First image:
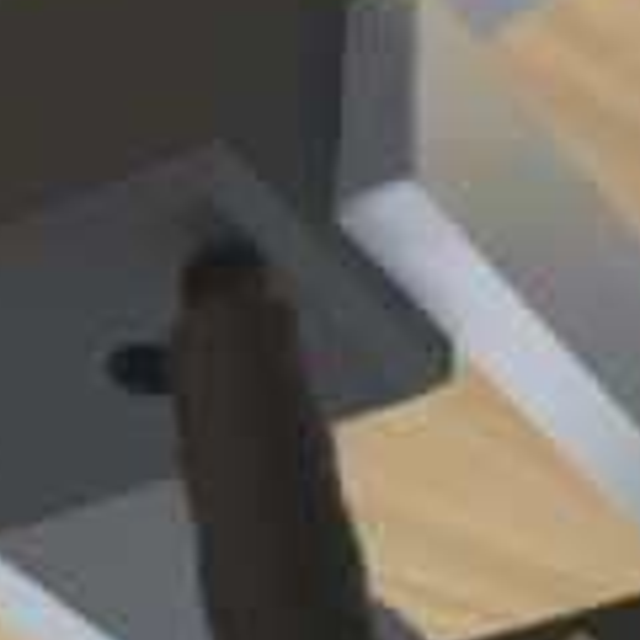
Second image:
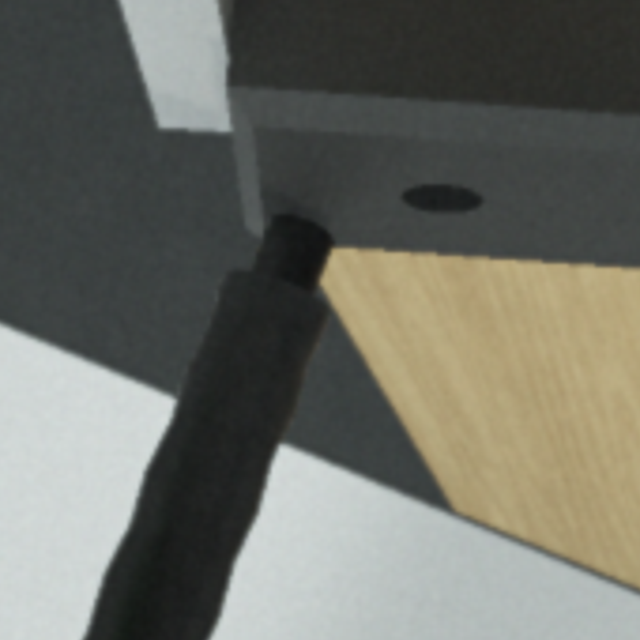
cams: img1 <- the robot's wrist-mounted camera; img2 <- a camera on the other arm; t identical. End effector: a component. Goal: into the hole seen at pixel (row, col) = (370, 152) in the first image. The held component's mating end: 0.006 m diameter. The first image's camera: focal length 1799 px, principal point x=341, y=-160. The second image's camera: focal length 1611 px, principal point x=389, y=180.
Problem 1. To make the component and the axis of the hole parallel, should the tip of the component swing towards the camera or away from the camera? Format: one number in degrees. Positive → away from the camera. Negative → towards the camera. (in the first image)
-8

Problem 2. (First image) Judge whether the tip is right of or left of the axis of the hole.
right

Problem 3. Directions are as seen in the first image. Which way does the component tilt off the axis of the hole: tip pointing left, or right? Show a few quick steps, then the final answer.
Tip at x=221, y=276
20 mm back along its center line: x=271, y=521
If it were straight, that would be at x=193, y=548
The difference has a component of 73.5 px right
At about 16.67 px/mm, that's 73.5 / 16.67 = 4.4 mm
Its tail end leans asin(4.4 / 20) = 13° that way, so its tip points left
=> left

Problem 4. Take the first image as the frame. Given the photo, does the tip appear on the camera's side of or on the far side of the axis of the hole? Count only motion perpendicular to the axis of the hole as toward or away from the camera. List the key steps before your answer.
The first image: tip at x=221, y=276, hole at x=152, y=370
The second image: tip at x=302, y=229, hole at x=442, y=199
Let g be the gap along the axis, d the offset away from the first image's camera, and s the offset to the right in the first image
s ≈ 4.1 mm
In the first image it looks -6.6 mm out along the axis: 0.83 g + 0.56 d - 0.01 s = -6.6
In the second image it looks 3.3 mm out along the axis: 0.94 g - 0.26 d - 0.24 s = 3.3
Solving: g = 0.9 mm, d = -13.1 mm
=> camera's side
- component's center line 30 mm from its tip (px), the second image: x=174, y=565
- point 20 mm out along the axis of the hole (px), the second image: x=429, y=441
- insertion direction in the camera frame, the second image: [0.06, -0.93, 0.36]
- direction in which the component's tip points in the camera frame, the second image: [0.32, -0.87, 0.38]
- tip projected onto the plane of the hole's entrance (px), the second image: x=303, y=220
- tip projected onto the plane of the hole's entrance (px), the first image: x=222, y=266
